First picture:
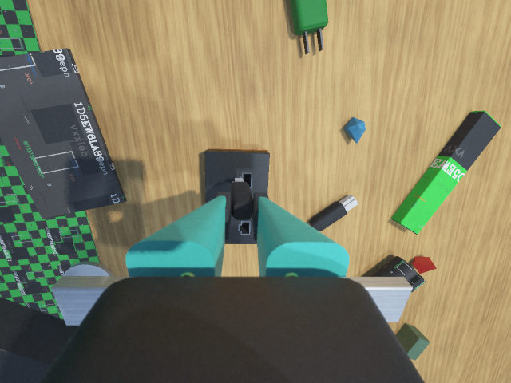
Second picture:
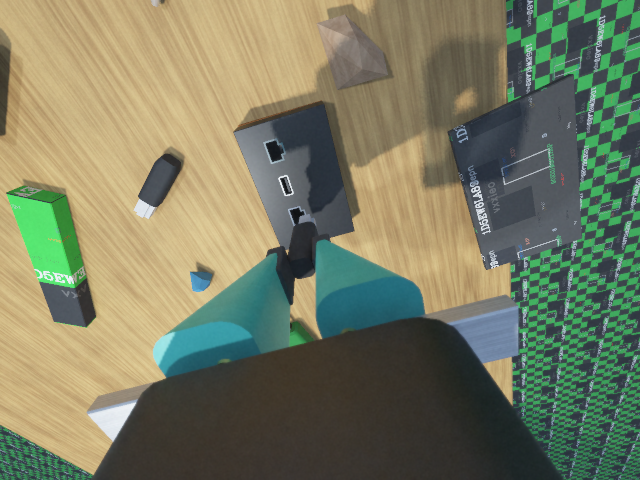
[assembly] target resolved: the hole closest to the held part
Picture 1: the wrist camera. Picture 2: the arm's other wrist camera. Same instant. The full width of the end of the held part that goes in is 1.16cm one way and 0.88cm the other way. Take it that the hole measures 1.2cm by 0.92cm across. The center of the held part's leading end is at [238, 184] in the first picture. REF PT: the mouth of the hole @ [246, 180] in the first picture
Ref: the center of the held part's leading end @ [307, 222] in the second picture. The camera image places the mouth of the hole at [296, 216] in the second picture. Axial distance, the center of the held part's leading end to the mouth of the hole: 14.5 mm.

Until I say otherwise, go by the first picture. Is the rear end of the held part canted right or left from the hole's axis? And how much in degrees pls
Right, 4°
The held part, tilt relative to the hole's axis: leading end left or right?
Left
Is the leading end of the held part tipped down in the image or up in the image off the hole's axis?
Up
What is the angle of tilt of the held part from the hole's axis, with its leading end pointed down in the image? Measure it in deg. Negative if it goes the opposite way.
-4
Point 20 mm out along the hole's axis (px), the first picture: [247, 186]
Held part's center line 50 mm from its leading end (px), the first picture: [242, 209]
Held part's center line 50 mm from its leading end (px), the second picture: [302, 264]
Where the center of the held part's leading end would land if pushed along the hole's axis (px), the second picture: [306, 213]
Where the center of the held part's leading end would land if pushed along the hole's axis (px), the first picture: [238, 180]
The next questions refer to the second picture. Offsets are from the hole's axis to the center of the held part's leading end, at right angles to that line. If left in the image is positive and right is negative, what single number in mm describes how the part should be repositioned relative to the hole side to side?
+6.8 mm
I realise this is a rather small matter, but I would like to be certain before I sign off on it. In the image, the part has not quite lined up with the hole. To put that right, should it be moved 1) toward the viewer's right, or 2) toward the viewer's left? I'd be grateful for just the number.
2
